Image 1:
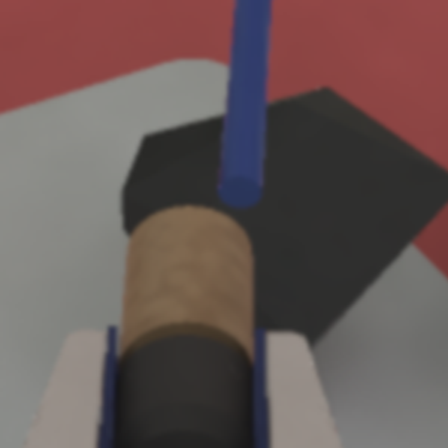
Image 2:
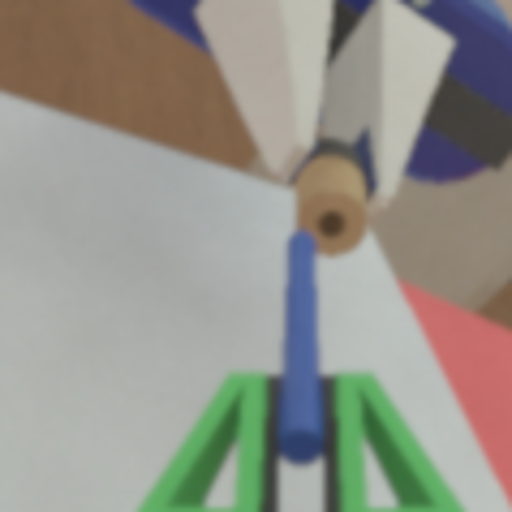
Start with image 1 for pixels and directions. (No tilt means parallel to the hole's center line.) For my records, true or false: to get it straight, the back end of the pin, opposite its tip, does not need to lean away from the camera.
False
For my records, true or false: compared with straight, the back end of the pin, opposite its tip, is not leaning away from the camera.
True
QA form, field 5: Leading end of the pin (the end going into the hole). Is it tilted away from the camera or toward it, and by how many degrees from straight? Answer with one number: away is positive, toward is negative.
6°
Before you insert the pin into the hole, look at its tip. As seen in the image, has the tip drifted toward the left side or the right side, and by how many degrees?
The left side, 3 degrees
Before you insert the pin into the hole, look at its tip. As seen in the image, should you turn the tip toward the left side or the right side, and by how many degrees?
The right side, 3 degrees
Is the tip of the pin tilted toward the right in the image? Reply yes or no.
no
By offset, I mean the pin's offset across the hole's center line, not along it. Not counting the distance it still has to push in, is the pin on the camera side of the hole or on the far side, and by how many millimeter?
On the far side, 1 mm.
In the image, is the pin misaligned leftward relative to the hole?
No
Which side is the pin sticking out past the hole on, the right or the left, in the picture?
right
